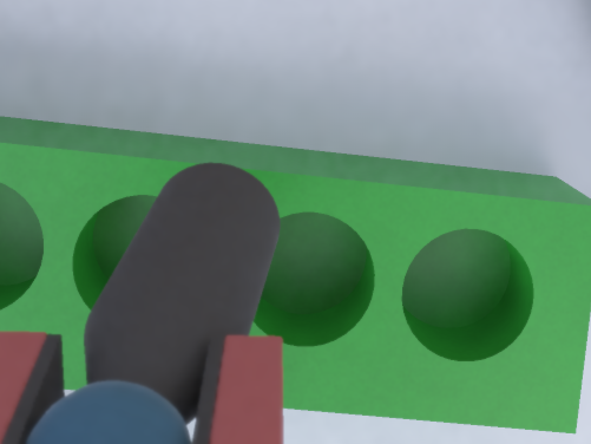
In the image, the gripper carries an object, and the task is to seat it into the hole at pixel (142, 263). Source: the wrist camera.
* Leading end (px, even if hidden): (217, 219)
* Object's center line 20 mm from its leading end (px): (183, 297)
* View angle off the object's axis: 29.2°
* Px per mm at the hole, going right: 6.6
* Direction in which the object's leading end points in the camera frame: [0.06, -0.28, 0.96]
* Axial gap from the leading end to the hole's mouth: 19.1 mm
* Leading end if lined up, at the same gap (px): (123, 298)
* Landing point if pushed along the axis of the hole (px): (225, 194)
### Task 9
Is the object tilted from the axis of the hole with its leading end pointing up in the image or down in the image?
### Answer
Up
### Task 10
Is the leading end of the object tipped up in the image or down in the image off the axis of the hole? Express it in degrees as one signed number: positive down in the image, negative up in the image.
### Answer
-15.2
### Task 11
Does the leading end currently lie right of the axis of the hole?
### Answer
Yes
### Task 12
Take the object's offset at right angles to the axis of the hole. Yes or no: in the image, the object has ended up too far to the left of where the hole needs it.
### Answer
No
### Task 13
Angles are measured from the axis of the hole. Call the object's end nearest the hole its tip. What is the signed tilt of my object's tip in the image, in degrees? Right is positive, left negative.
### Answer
8.0°
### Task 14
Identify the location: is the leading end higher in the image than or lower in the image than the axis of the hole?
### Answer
Higher
